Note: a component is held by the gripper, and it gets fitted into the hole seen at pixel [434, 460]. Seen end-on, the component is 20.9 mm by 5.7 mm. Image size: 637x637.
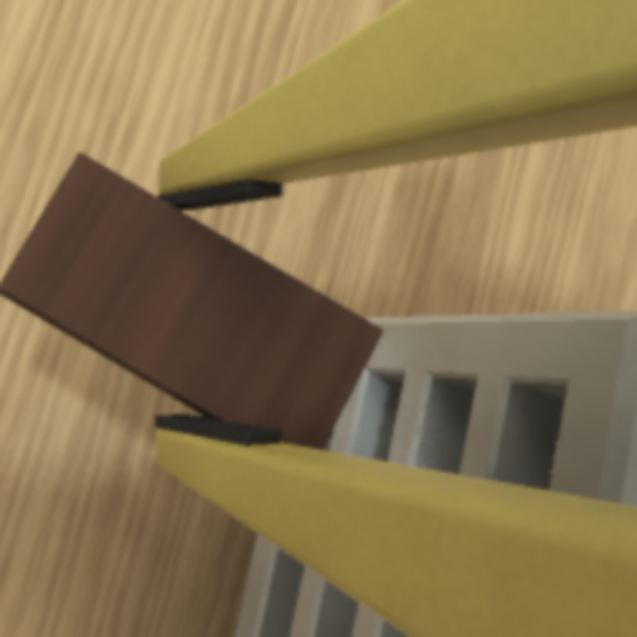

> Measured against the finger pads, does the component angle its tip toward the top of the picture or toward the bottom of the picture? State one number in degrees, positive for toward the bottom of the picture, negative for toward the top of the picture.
30
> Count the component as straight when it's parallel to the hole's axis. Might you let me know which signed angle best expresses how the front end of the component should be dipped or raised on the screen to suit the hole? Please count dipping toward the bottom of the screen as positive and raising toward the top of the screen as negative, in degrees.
-15°
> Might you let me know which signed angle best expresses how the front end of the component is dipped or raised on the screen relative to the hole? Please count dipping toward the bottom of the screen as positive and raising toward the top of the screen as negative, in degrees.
+15°
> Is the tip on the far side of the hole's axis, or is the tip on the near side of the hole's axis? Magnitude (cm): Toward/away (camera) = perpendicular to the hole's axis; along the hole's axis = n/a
Far side, 0.23 cm
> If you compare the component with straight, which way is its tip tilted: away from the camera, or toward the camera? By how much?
Toward the camera, 15 degrees
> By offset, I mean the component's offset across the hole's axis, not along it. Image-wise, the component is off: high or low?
High
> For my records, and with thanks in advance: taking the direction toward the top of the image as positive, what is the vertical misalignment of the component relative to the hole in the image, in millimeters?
+4.0 mm
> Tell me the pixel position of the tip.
(338, 400)
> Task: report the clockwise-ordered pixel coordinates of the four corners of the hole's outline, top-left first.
(429, 375), (473, 378), (439, 553), (396, 539)
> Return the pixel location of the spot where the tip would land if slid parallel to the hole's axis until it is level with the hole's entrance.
(429, 427)
